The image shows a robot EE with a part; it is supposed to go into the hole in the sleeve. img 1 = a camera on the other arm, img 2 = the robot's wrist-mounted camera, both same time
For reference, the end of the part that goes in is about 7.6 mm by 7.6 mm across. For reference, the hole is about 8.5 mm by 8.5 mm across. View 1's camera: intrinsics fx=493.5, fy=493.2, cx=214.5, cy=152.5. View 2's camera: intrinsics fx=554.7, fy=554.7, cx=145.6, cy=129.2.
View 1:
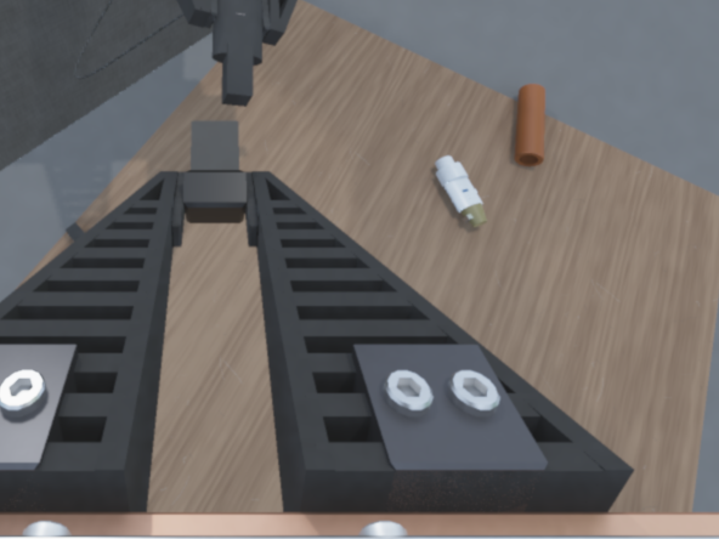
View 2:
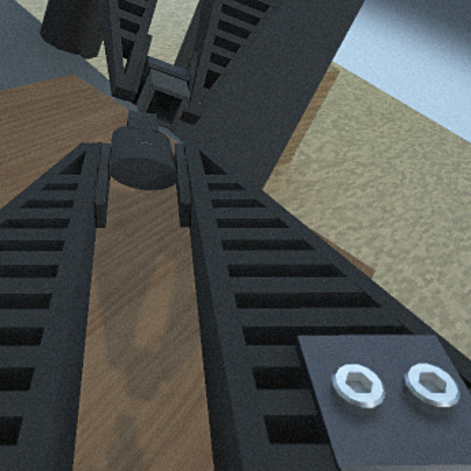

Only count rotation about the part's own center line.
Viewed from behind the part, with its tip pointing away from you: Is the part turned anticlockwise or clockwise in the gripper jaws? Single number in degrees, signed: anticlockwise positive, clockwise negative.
-10
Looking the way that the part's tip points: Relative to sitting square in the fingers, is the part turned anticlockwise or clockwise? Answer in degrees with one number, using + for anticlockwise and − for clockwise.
-10
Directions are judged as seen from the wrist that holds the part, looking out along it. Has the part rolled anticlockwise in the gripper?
no
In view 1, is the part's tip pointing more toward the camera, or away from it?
toward
